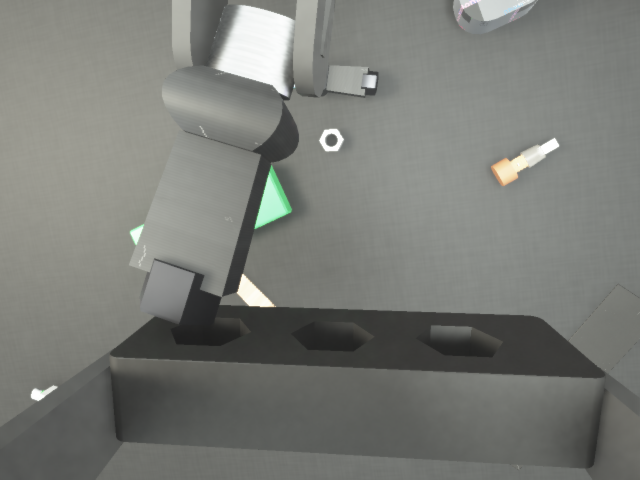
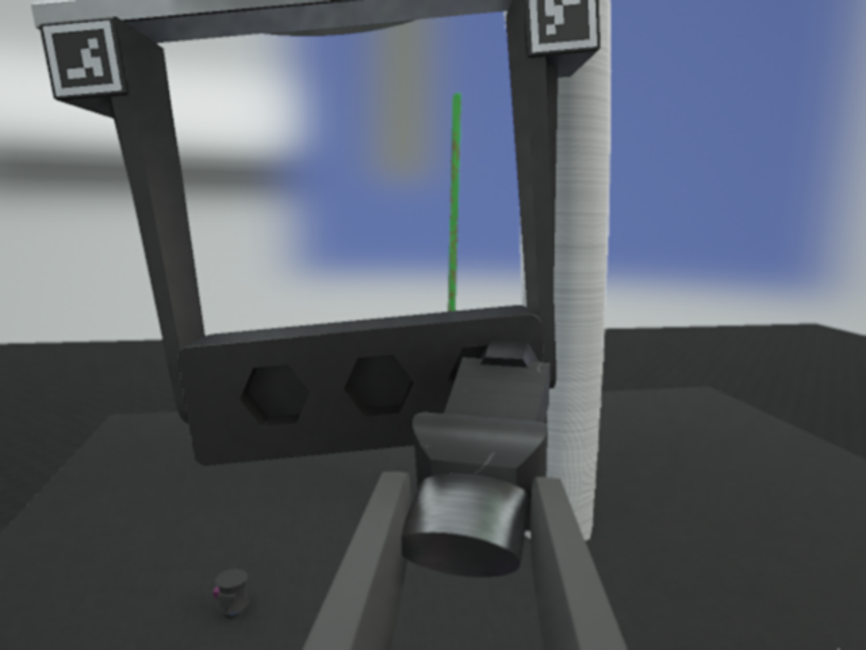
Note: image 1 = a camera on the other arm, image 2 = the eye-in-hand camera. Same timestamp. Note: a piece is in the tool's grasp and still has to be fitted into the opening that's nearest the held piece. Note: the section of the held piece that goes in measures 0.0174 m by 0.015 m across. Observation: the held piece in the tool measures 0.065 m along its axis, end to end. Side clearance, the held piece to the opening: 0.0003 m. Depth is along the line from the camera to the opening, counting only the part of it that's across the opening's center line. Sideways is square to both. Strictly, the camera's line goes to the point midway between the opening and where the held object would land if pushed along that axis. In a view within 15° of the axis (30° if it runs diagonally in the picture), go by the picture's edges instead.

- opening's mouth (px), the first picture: (210, 330)
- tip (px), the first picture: (175, 312)
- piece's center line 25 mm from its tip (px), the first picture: (210, 200)
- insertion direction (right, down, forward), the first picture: [-0.01, 0.98, 0.19]
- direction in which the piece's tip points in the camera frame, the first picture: [-0.30, 0.95, 0.01]
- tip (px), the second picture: (509, 367)
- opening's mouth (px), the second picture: (482, 375)
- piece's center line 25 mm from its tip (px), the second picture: (494, 419)
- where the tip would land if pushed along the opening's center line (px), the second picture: (507, 362)
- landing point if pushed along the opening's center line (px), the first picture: (176, 334)
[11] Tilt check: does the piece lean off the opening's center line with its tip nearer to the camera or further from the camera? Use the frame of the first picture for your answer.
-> nearer
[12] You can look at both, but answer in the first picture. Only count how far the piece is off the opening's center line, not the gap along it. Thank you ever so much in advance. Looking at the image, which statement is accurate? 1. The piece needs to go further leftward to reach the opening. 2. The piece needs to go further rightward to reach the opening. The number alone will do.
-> 2
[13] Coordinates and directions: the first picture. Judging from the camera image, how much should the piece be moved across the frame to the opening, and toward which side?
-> 7.1 mm toward the right
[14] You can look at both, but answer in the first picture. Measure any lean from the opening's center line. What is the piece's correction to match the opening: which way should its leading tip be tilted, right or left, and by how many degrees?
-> Right, 19 degrees
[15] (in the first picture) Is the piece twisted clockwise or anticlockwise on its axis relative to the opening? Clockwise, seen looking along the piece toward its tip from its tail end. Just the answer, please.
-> clockwise
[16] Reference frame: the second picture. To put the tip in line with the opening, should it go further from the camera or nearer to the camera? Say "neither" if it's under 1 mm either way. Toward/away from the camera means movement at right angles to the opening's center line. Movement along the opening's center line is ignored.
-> neither
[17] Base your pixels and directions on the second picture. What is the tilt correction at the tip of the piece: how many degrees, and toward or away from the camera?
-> 4° away from the camera
